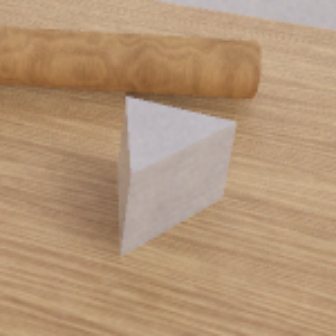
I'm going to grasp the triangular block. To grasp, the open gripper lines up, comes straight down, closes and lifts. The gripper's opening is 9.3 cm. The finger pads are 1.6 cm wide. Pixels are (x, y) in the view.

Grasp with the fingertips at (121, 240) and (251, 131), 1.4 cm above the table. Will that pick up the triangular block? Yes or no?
Yes
